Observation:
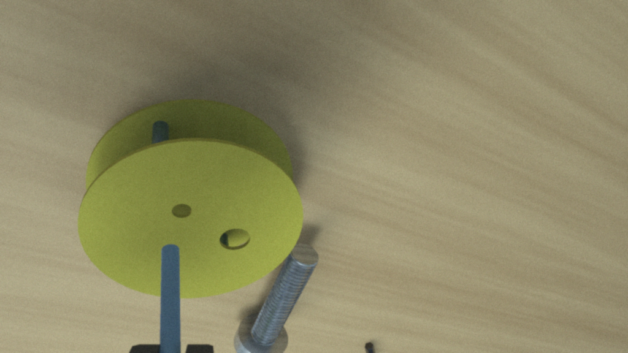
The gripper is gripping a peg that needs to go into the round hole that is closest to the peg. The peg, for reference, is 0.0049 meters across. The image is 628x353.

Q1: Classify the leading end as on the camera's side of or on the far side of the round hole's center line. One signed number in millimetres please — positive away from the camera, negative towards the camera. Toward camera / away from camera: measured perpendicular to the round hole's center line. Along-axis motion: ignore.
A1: -2.1
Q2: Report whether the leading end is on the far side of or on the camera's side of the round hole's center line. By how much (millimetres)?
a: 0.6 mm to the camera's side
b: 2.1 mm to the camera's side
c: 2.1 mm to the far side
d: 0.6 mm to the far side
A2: b
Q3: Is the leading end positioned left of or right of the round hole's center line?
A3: Left
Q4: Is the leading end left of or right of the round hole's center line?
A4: Left
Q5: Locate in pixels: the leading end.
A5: (170, 250)
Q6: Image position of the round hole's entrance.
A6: (181, 211)
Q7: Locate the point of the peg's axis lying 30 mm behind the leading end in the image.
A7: (170, 343)
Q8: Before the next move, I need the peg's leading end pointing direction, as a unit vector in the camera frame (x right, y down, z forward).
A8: [-0.20, -0.64, 0.75]
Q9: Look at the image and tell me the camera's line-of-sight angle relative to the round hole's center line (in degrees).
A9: 43°
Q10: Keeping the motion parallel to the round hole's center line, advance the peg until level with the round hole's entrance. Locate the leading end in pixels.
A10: (170, 206)
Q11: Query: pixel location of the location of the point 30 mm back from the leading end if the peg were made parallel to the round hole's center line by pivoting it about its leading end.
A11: (170, 343)
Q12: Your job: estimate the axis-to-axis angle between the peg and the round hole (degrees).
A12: 0°
